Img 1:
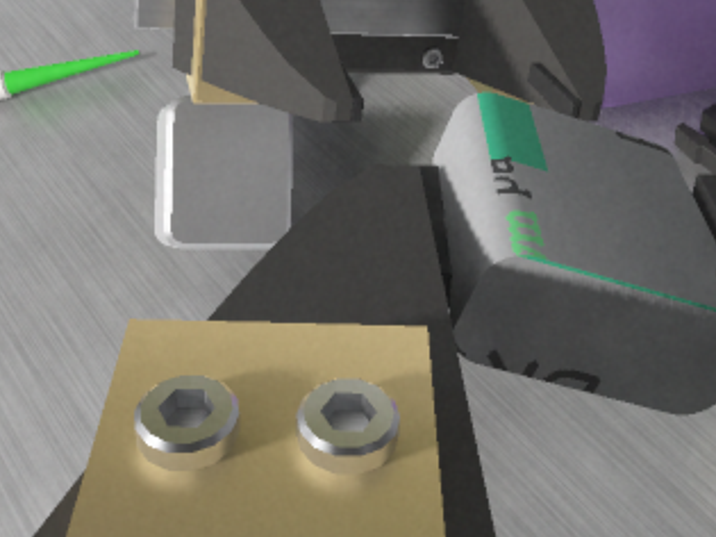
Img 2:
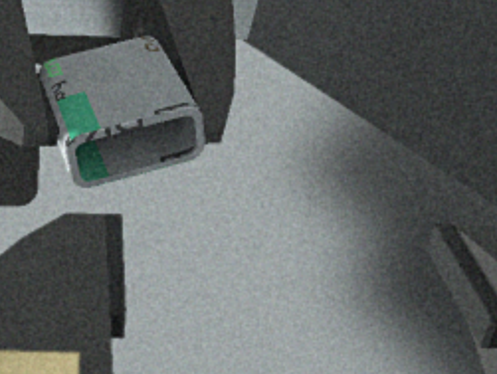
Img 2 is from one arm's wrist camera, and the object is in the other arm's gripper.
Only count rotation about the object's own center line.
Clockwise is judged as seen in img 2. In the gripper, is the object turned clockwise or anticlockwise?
anticlockwise

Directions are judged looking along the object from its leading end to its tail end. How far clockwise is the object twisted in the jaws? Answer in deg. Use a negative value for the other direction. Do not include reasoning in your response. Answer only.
-17

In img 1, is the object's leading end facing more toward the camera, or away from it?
away

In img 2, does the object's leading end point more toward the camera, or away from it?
toward
